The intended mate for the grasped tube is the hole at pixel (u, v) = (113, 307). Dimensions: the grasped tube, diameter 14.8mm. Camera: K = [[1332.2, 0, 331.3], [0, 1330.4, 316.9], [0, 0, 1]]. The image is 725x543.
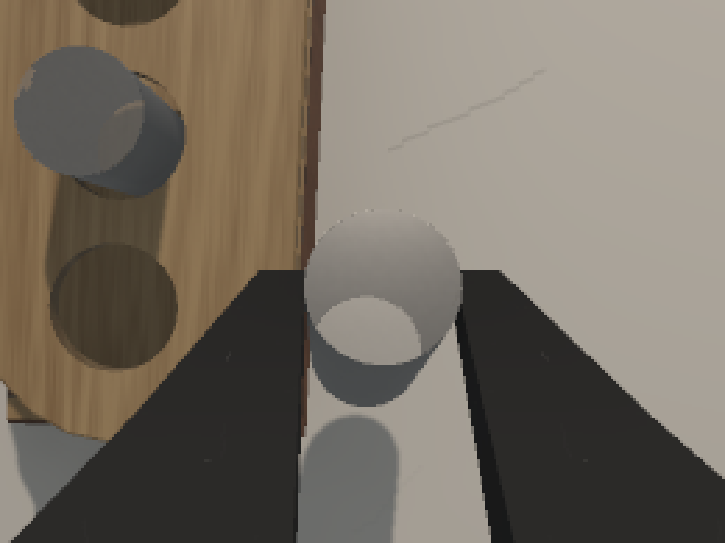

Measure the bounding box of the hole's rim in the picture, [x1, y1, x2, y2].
[49, 243, 177, 371]
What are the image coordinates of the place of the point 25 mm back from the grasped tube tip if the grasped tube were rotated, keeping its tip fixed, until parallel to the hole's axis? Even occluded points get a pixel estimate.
(371, 368)
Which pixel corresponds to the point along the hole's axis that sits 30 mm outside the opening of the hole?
(70, 317)
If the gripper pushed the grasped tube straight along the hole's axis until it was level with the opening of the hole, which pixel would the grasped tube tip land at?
(364, 350)
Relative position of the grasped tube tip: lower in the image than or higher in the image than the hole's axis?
Lower
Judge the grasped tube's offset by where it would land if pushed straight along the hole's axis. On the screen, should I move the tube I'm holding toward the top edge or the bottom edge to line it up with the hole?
top
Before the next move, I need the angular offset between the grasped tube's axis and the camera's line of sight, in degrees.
7
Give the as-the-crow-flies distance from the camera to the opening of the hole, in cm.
18.5 cm
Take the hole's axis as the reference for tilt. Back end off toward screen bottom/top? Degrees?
Toward screen top, 11°
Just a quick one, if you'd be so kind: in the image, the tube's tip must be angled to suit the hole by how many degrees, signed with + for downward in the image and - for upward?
-11°
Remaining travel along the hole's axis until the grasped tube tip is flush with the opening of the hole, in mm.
Hard to tell when looking along the axis: about 0 to 15 mm. A side view would settle it.
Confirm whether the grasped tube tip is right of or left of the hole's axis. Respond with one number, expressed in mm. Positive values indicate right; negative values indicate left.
34.4
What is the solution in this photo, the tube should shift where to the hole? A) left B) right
A
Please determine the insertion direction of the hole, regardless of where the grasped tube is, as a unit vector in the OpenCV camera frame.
[0.00, -0.05, 1.00]
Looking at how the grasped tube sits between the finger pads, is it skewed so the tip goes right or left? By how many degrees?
0 degrees
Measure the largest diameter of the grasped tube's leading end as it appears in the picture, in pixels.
99
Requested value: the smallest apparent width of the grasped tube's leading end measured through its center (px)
98
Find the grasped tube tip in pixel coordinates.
(365, 352)
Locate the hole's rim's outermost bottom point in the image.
(114, 371)
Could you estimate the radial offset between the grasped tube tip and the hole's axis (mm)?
34.8
